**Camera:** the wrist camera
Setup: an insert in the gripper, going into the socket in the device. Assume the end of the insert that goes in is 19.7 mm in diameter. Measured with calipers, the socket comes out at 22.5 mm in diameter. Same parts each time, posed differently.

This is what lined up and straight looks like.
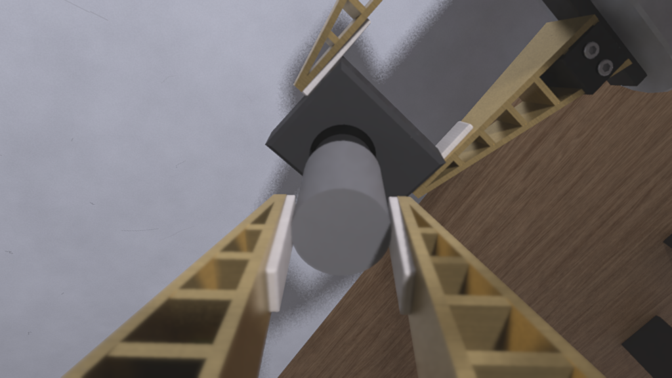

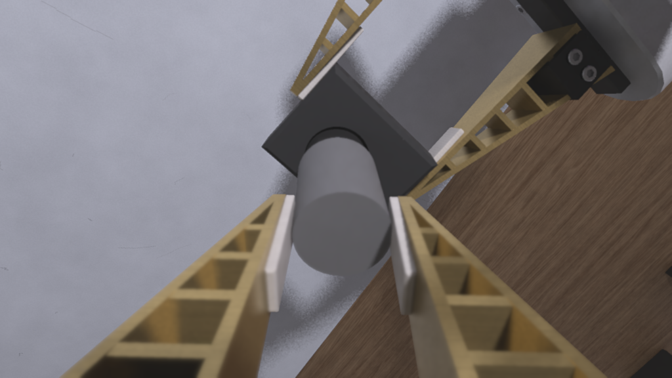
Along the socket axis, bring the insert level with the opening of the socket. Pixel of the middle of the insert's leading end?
[336, 150]

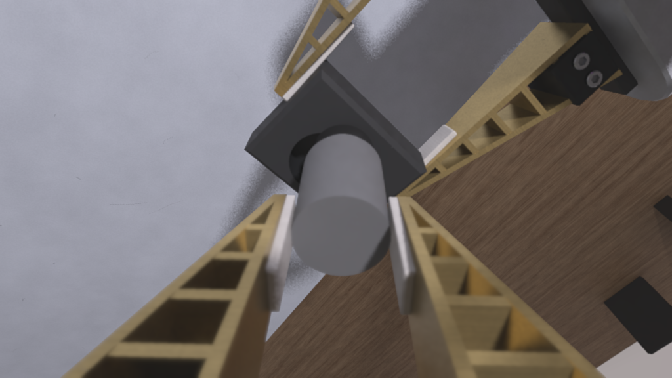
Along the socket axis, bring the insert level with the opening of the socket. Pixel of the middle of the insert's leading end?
[343, 149]

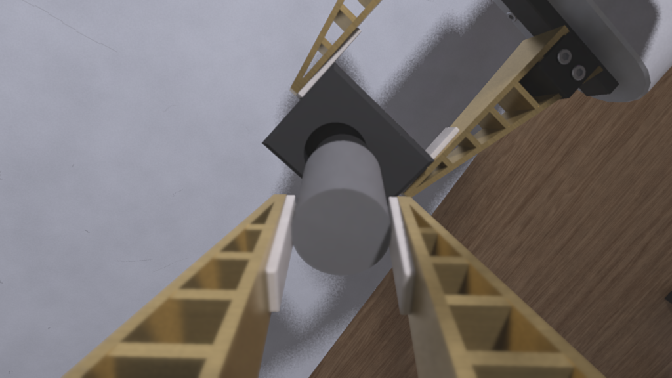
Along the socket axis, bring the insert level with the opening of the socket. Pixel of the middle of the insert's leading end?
[342, 154]

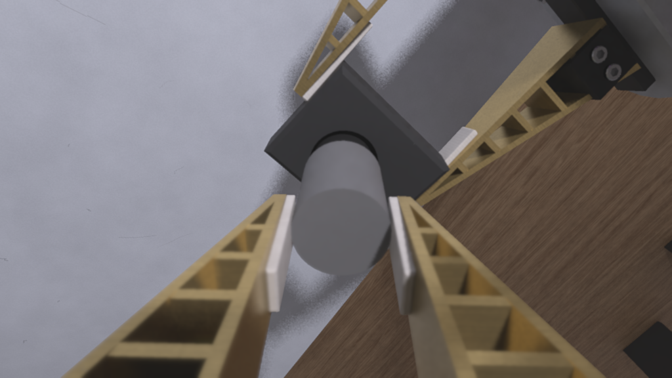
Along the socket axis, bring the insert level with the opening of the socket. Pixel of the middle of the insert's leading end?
[342, 162]

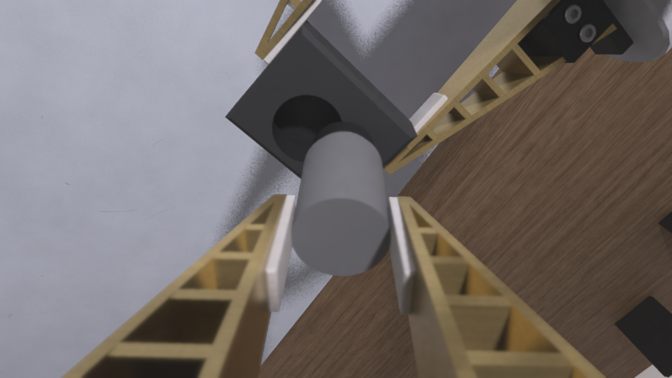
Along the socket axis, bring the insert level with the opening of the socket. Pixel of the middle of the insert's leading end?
[343, 147]

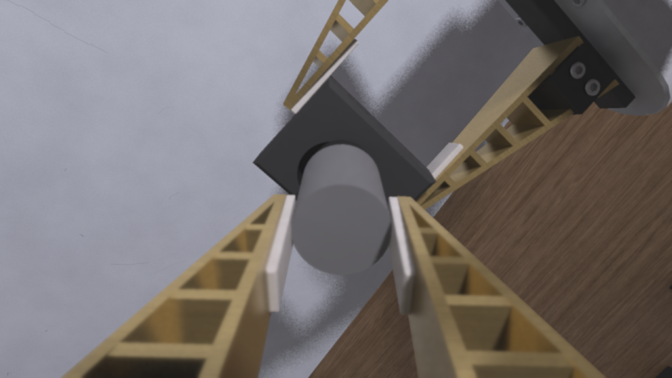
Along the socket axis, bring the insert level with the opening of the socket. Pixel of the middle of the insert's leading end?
[341, 167]

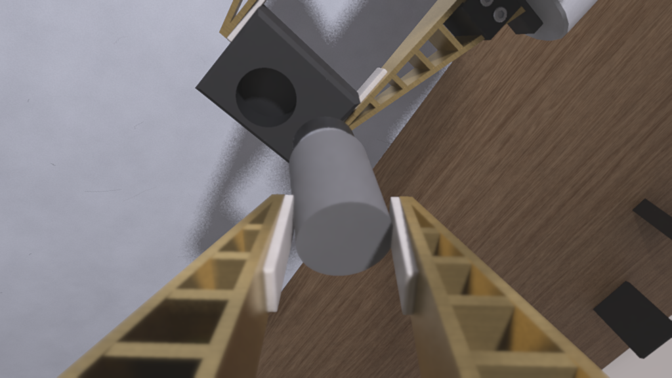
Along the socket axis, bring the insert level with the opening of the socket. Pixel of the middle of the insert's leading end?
[324, 114]
